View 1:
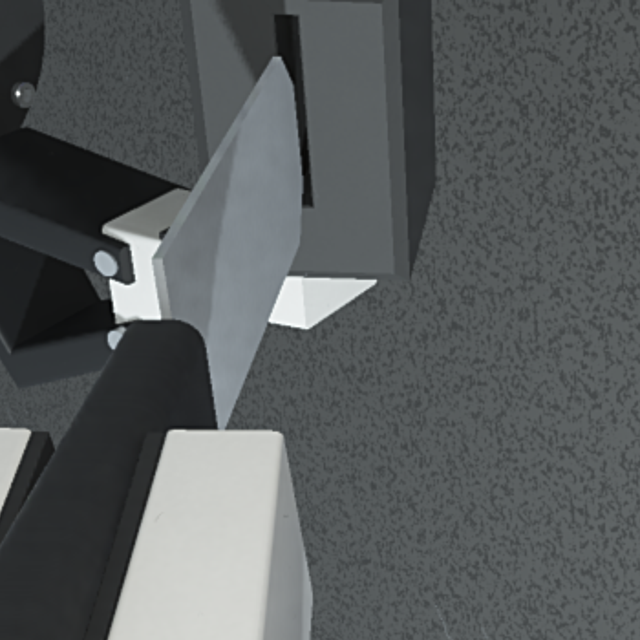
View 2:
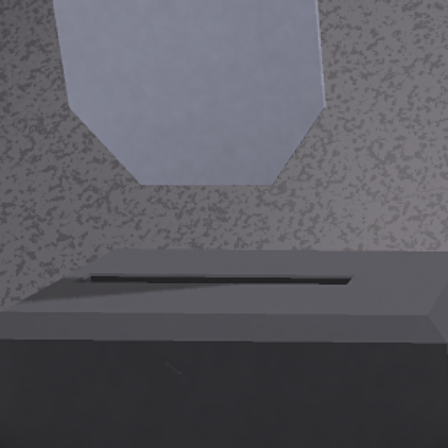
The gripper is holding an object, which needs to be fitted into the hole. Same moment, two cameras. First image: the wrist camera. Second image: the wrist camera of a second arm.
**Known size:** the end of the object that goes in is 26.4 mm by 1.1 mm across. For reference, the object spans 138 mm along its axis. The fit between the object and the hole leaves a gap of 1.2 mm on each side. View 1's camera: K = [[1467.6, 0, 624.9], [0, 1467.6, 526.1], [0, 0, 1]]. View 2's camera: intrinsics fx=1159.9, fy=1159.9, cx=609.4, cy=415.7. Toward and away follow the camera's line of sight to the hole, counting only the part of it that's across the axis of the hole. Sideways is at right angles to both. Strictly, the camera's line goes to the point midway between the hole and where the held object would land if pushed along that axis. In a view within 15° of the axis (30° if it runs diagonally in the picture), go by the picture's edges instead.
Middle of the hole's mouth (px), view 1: (293, 114)
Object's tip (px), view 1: (296, 134)
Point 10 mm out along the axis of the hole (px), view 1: (281, 137)
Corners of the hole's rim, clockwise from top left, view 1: (273, 14), (297, 15), (312, 206), (290, 206)
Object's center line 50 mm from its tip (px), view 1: (225, 279)
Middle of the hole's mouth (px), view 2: (215, 278)
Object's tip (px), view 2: (207, 184)
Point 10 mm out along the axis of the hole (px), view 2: (204, 185)
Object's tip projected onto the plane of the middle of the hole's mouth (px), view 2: (218, 274)
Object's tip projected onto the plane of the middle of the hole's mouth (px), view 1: (307, 111)

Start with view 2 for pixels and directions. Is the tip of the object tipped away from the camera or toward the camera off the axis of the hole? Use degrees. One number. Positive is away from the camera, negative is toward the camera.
-1

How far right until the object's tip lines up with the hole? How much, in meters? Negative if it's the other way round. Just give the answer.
0.000

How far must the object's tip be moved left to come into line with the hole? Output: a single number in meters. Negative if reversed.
0.000

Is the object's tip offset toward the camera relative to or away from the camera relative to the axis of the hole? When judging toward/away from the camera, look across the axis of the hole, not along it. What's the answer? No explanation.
Away
